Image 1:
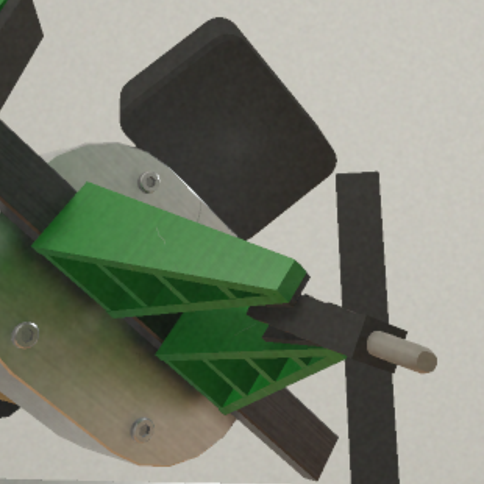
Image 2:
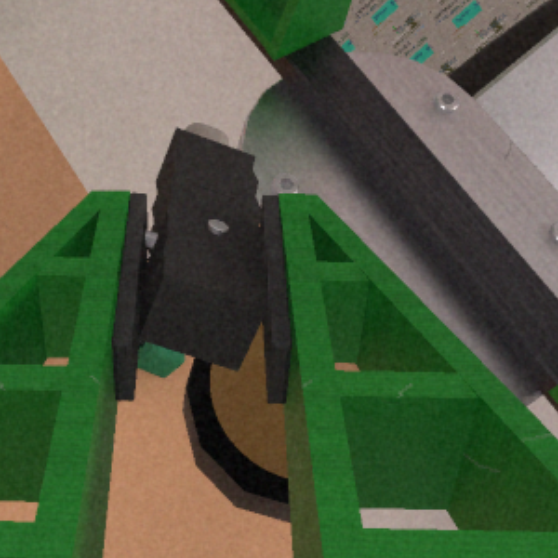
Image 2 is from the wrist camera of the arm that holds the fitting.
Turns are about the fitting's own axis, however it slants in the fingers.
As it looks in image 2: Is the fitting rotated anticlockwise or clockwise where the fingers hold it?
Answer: Clockwise

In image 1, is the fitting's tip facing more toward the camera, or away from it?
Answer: Toward

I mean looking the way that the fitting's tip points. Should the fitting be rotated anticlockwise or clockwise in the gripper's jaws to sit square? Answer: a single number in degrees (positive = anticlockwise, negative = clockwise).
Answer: 20

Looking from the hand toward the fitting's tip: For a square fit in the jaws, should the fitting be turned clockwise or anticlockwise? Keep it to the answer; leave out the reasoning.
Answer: Anticlockwise
